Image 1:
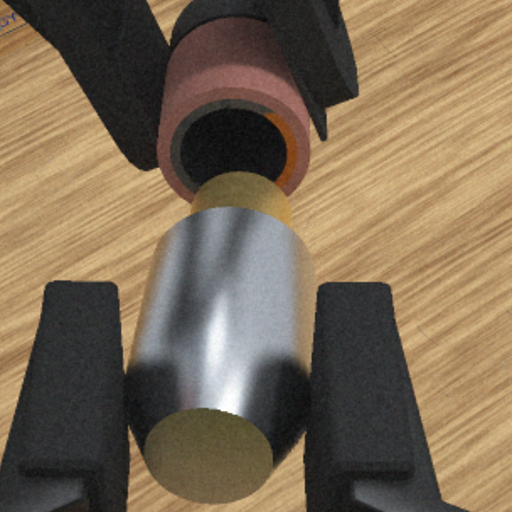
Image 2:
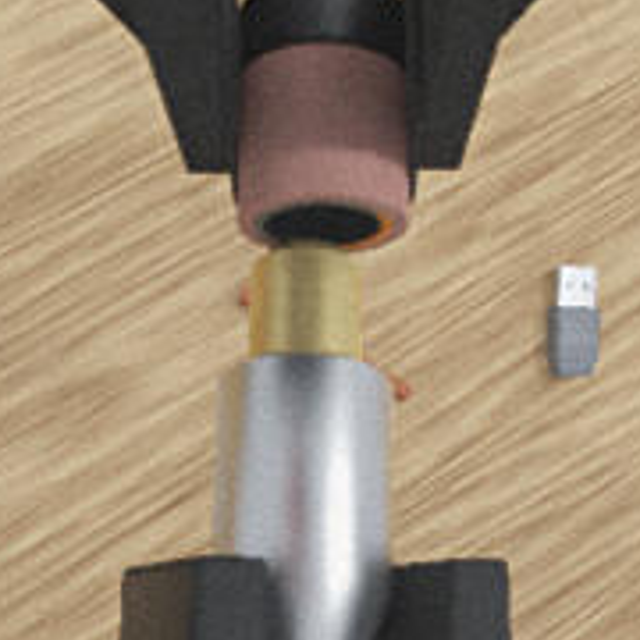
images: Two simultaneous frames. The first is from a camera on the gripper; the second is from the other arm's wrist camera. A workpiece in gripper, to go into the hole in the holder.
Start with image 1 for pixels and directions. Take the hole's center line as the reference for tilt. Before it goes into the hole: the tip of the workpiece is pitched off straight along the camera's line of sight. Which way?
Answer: Away from the lens
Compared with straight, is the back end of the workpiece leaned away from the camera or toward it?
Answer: Toward the camera
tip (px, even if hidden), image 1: [242, 208]
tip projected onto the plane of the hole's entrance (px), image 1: [242, 204]
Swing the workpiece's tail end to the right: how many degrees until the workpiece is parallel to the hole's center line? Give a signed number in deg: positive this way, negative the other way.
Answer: 3
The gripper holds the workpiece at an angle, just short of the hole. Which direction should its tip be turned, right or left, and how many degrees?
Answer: Left, 3 degrees
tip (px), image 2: [306, 256]
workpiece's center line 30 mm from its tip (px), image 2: [302, 545]
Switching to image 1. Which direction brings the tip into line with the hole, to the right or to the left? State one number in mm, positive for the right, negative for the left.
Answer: -1
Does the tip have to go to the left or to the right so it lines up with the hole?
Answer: left
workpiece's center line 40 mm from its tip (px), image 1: [209, 446]
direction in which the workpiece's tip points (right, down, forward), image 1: [0.10, -0.60, 0.79]
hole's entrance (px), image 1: [233, 153]
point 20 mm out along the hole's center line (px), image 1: [228, 269]
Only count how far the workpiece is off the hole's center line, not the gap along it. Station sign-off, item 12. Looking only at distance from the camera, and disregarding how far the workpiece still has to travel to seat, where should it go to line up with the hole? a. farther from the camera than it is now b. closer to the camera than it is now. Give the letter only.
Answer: b
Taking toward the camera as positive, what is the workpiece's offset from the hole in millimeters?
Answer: -7 mm
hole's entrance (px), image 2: [322, 226]
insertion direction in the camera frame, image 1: [0.04, -0.67, 0.74]
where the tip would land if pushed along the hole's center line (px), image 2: [306, 249]
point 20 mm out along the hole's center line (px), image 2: [323, 427]
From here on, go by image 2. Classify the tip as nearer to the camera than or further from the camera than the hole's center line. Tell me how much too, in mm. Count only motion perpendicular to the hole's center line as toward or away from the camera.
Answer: further, 7 mm
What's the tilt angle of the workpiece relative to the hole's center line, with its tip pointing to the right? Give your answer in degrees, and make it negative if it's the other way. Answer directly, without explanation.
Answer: 1
